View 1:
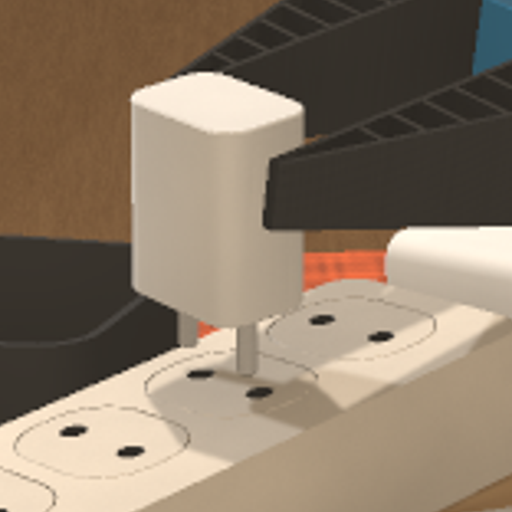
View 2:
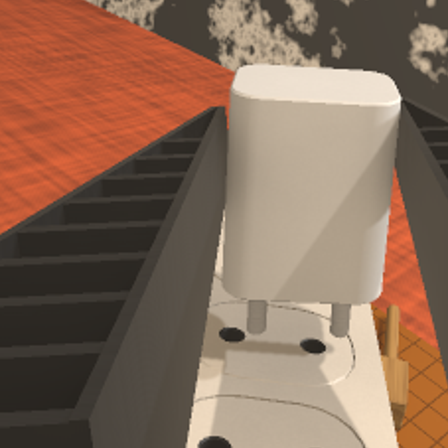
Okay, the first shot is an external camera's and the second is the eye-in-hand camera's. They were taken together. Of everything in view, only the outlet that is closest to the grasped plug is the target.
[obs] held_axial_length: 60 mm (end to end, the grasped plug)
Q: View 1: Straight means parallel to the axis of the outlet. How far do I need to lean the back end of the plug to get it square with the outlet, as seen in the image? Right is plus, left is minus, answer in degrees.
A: -6.5°
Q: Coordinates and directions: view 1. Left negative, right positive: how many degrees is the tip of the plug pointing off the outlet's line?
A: -6.5°
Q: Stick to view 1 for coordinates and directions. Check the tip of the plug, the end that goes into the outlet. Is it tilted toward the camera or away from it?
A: Away from it
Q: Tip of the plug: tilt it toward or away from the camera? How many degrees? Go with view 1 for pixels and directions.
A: Toward, 3.1°
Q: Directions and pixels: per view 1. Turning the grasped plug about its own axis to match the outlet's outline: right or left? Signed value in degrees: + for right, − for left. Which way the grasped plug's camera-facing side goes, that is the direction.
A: 0.0
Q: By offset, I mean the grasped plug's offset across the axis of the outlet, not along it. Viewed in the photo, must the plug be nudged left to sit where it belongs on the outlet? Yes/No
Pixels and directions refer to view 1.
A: No
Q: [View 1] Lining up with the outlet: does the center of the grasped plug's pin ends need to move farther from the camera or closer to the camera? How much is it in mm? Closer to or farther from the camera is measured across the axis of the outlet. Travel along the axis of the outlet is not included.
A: 5.0 mm closer
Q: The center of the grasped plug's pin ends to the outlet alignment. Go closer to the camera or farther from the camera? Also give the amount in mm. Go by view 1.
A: 5.0 mm closer
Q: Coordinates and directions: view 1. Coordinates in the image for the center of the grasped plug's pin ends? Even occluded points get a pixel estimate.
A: (217, 358)
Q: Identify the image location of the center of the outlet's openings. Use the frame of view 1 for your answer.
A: (230, 383)
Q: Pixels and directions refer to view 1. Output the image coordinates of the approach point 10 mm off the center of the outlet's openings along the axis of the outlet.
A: (224, 340)
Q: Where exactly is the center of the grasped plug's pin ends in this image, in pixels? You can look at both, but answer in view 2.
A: (297, 331)
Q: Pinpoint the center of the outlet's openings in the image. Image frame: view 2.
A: (272, 340)
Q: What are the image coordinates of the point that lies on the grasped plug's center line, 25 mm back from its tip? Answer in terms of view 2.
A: (304, 232)
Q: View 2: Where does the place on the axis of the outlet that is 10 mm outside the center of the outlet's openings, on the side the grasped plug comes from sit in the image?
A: (280, 301)
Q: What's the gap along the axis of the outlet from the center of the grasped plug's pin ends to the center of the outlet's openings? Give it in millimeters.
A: 4.0 mm
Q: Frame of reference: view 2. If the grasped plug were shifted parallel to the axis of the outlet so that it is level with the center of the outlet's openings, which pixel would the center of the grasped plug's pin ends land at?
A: (294, 347)
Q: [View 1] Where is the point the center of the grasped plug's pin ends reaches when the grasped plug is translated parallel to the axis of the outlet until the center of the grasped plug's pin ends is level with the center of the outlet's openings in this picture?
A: (220, 375)
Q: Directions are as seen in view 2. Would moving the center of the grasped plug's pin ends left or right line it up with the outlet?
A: Left
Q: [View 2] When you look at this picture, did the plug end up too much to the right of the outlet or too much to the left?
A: right
